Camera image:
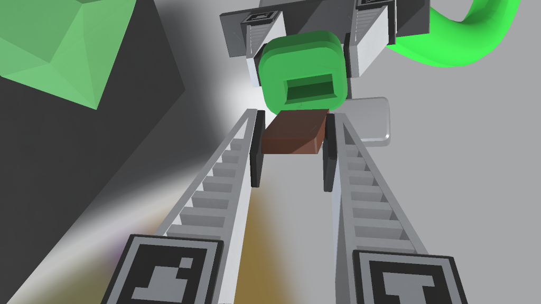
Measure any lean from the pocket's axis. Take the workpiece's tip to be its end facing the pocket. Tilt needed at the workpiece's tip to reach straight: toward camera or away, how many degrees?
Toward, 7.4°
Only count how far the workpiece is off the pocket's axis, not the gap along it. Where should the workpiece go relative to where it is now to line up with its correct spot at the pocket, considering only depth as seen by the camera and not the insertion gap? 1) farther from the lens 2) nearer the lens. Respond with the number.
1
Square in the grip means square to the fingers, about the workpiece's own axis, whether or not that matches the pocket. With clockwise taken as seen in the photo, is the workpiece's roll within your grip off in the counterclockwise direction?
Yes
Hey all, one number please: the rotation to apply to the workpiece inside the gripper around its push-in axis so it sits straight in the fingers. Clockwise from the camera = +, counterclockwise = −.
8.7°
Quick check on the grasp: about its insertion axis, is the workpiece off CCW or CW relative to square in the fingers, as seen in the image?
CCW
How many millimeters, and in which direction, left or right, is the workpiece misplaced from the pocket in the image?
1 mm, left
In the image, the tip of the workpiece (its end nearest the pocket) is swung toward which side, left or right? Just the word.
right
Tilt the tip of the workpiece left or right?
Left
